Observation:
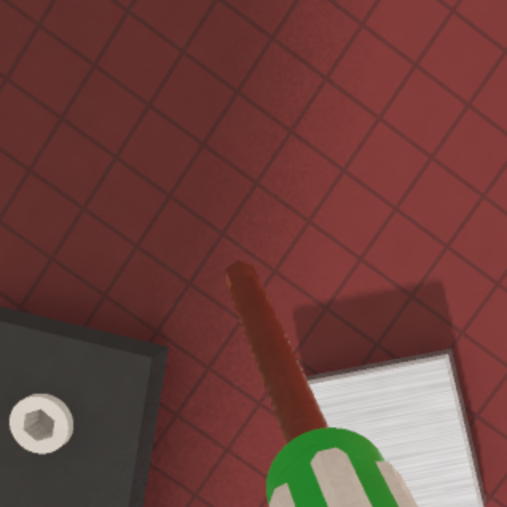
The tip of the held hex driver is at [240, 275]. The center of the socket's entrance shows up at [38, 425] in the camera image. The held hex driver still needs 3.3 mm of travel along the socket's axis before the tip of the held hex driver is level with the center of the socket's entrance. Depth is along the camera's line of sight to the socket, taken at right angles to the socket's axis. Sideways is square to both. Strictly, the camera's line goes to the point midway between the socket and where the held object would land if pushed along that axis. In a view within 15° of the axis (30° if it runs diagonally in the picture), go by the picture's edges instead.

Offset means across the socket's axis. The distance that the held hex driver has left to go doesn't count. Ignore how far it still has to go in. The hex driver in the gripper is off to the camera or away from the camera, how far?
To the camera, 42.2 mm.
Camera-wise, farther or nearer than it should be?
Nearer
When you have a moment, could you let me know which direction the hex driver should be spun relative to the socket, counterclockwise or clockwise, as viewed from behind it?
Clockwise
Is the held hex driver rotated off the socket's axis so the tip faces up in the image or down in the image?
up
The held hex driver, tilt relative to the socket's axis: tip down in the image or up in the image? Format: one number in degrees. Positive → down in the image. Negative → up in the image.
-15
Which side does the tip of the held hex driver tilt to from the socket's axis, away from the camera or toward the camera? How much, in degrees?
away, 15°
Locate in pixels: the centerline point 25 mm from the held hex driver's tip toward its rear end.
[258, 319]
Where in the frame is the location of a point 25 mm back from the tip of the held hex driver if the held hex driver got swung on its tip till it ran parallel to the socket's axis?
[189, 303]
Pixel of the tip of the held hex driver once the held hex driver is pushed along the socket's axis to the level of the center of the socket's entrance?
[245, 271]
